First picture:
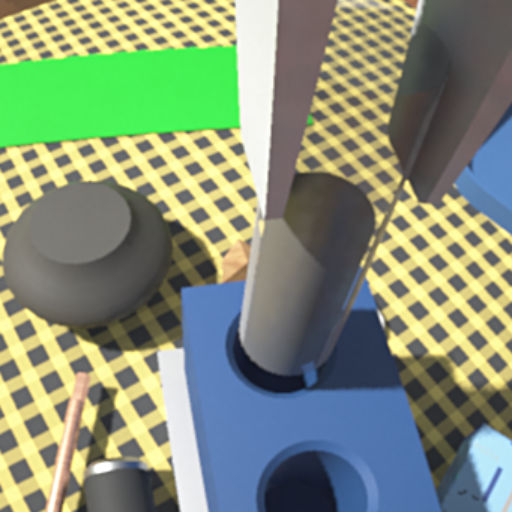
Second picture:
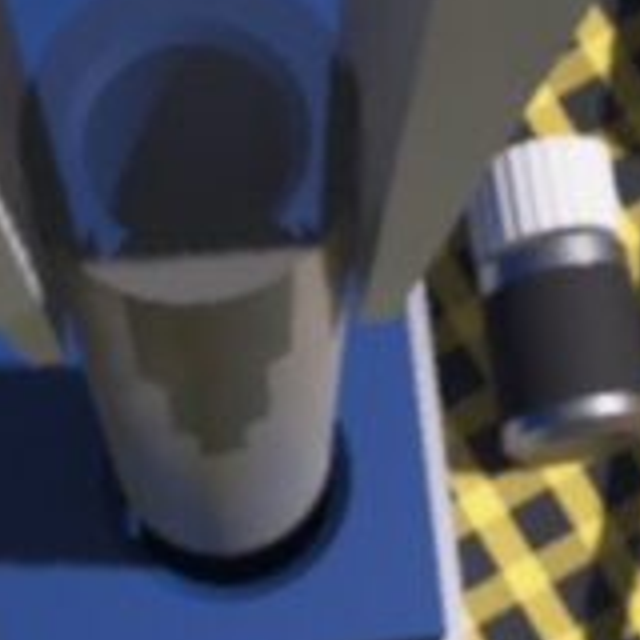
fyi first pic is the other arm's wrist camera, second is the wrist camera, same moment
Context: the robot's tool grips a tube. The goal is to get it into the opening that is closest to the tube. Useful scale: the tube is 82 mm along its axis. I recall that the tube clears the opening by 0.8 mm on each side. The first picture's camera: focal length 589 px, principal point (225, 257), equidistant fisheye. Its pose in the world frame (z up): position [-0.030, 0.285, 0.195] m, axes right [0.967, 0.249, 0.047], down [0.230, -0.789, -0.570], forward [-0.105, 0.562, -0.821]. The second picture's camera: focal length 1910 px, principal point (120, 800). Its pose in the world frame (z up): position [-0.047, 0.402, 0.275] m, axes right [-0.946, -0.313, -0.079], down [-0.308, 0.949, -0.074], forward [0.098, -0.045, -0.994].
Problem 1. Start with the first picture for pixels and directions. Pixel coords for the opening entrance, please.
(281, 346)

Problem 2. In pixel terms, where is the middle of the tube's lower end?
(287, 333)

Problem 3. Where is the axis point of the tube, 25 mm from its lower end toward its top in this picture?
(303, 276)

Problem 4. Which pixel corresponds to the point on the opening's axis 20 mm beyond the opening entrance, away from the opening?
(293, 306)

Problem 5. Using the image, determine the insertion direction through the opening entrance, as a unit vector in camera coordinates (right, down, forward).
[-0.05, 0.57, 0.82]

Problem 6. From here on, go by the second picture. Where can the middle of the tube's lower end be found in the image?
(222, 451)

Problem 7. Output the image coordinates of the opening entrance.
(225, 477)

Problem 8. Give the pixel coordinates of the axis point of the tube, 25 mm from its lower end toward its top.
(215, 384)

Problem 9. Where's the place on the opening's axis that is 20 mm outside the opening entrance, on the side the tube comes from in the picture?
(220, 430)

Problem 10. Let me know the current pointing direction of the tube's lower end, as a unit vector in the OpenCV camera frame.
[0.08, 0.07, 0.99]

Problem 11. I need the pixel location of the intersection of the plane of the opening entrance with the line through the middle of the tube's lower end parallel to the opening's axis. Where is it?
(224, 470)

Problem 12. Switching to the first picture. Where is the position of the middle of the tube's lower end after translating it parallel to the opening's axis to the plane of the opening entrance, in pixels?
(282, 348)

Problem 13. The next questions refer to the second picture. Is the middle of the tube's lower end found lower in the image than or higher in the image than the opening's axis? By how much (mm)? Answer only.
1 mm higher

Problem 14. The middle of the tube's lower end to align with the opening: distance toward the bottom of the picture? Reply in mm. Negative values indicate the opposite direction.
+1
